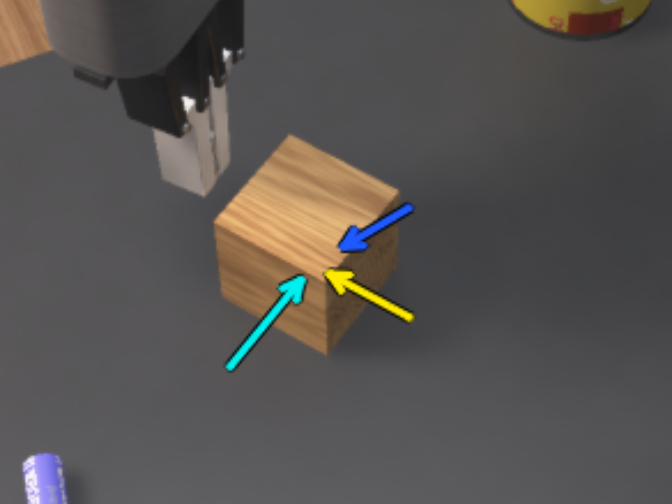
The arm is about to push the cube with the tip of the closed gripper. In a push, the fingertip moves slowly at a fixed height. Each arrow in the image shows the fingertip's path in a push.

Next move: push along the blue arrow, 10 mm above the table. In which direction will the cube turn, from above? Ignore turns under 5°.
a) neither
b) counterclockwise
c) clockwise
a

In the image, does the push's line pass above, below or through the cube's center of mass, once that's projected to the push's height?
Through it

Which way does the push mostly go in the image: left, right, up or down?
left

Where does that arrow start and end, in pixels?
From (409, 207) to (343, 246)
